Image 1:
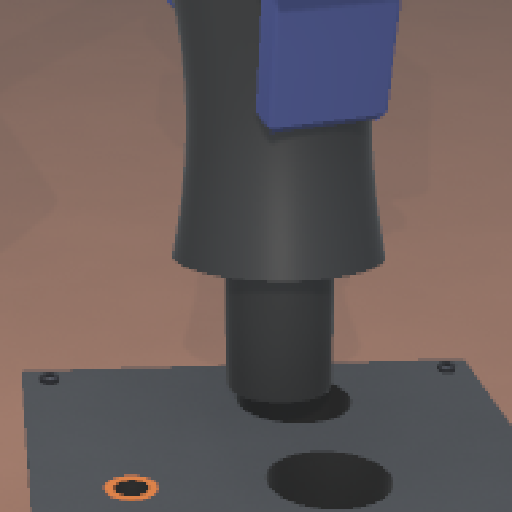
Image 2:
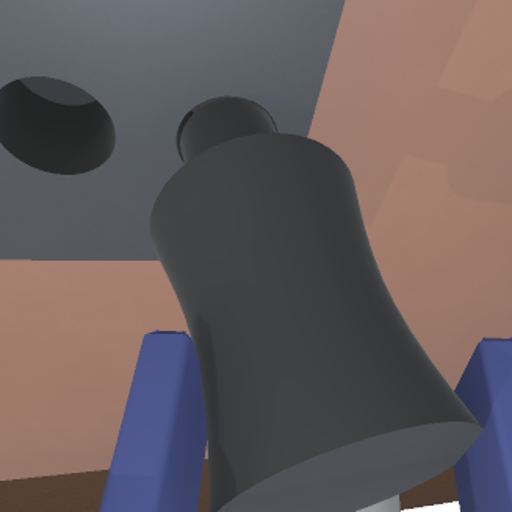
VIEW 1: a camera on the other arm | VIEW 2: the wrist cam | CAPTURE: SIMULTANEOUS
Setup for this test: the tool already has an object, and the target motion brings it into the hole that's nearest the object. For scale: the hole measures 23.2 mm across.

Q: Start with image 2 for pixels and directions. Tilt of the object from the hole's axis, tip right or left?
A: left
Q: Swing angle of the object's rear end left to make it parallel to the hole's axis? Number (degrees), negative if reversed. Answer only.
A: 6
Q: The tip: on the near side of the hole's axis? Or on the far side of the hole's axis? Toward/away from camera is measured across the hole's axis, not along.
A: near side
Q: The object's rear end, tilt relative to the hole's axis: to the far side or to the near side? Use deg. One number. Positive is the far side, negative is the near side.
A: 0
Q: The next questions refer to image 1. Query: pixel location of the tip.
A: (279, 386)
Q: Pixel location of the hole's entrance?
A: (294, 399)
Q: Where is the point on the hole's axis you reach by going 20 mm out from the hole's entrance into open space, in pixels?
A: (298, 302)
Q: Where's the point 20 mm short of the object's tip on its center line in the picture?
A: (279, 285)
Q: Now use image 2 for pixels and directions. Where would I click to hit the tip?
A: (228, 140)
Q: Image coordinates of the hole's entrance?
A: (228, 143)
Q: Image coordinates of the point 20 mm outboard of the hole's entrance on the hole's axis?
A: (240, 205)
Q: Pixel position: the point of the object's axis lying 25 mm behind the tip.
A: (256, 220)
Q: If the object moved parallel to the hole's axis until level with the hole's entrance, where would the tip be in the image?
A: (226, 130)
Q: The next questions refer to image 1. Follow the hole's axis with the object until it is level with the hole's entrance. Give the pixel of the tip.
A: (279, 401)
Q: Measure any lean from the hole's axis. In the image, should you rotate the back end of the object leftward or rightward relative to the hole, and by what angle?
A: Rightward, 2°
